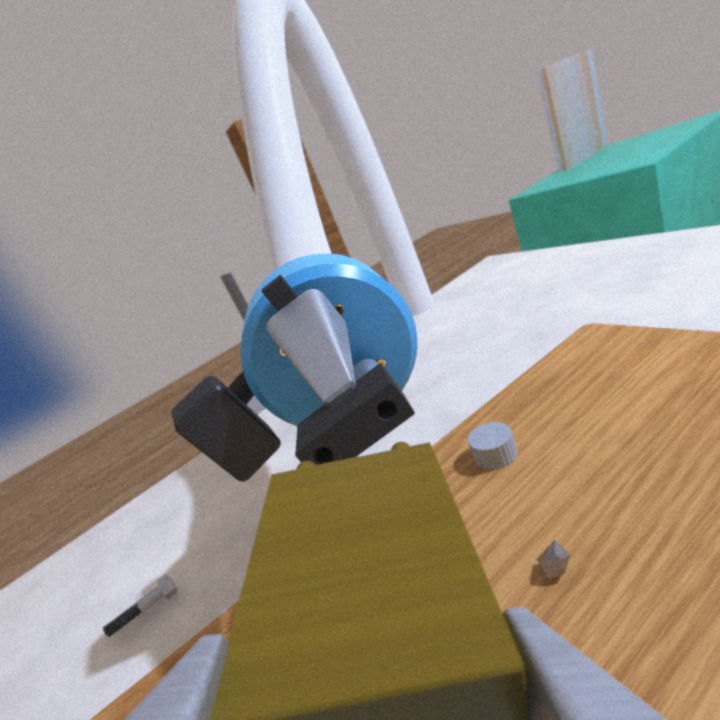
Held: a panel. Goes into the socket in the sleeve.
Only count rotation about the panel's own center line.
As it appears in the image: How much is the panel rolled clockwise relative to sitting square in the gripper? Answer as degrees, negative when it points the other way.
-8

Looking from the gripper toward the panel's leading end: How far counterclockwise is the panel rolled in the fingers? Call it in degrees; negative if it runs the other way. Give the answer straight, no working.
+8
